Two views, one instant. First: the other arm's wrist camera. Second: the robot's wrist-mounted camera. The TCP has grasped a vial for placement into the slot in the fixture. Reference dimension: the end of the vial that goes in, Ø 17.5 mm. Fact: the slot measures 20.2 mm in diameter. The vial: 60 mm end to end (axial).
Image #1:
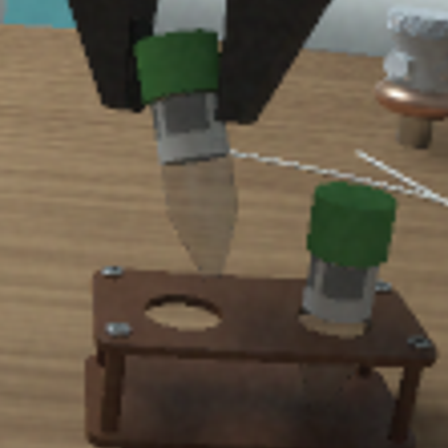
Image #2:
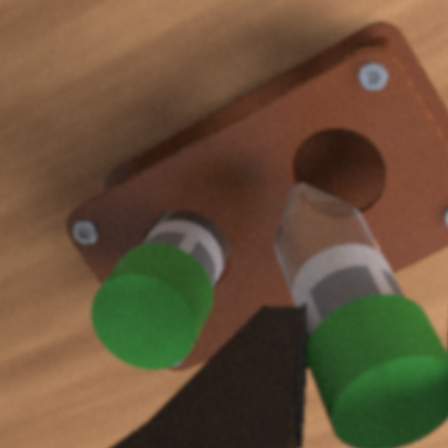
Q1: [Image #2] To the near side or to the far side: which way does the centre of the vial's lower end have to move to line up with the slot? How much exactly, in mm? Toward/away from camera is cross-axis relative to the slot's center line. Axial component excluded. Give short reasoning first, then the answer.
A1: Image #2: tip at (300, 192), slot at (338, 173)
Image #1: tip at (213, 278), slot at (183, 311)
Let g be the gap along the axis, d the offset away from image #2's camera, and s the offset to the right in image #2
s ≈ -6.0 mm
In image #2 it looks 5.9 mm out along the axis: 0.36 g + 0.93 d + 0.04 s = 5.9
In image #1 it looks 8.9 mm out along the axis: 0.91 g + 0.31 d + 0.27 s = 8.9
Solving: g = 10.7 mm, d = 2.5 mm
=> near side, 2.5 mm
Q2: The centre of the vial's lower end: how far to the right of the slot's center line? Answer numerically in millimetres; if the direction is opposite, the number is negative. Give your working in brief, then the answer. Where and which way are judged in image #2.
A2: Tip at (300, 192), slot at (338, 173)
Gap along the axis ≈ 10.7 mm
Pushed straight in, it lands at (307, 174)
Its miss has a component of 28.7 px left
Scale that way ≈ 4.79 px/mm
Offset = 28.7 / 4.79 = 6.0 mm
=> -6.0
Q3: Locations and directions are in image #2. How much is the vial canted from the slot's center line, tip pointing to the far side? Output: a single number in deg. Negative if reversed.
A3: -6
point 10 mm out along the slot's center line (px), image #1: (188, 274)
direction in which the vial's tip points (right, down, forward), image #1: [0.14, 0.99, -0.08]
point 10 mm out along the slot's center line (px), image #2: (332, 190)
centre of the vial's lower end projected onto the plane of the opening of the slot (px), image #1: (207, 317)
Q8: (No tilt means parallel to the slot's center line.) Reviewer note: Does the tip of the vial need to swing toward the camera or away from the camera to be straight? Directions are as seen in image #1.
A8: The tip needs to swing 21° away from the camera.
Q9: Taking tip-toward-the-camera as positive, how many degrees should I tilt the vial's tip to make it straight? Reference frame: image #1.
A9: -21 degrees
